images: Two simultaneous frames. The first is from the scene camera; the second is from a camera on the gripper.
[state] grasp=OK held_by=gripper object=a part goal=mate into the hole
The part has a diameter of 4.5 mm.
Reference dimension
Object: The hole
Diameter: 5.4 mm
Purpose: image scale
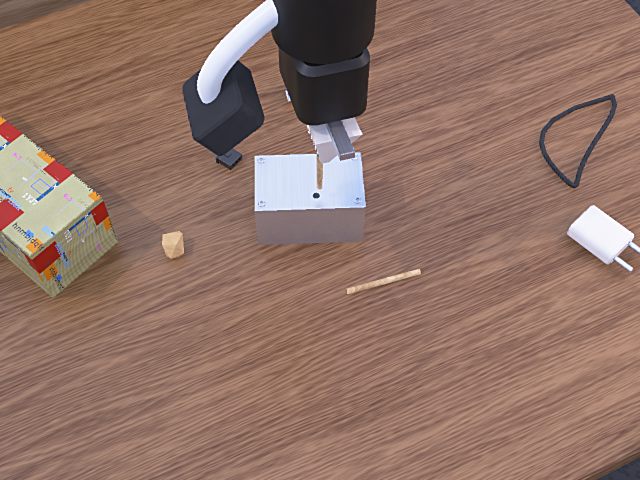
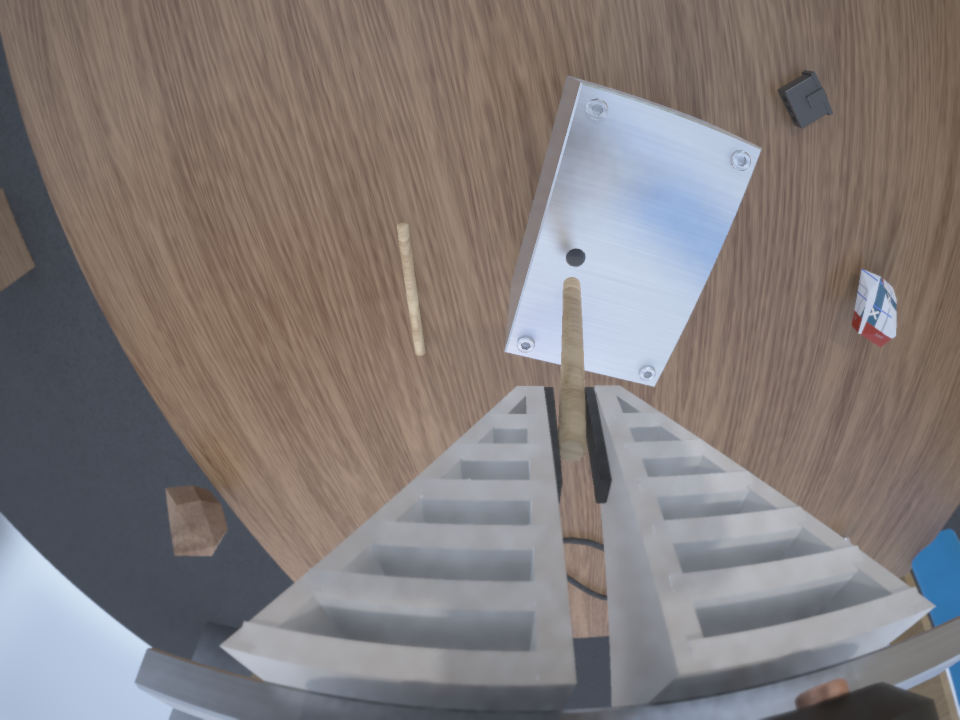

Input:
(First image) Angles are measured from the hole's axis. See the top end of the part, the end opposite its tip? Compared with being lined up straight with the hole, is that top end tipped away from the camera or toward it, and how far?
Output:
Toward the camera, 3.4 degrees.

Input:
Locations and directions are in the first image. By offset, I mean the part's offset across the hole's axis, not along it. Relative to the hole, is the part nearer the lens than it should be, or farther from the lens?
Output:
Nearer

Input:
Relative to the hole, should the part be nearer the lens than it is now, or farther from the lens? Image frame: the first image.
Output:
Farther

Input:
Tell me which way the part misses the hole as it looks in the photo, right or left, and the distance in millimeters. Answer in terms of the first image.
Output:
Right, 3 millimeters

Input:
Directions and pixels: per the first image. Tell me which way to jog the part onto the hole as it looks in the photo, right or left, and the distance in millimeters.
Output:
Left, 3 millimeters
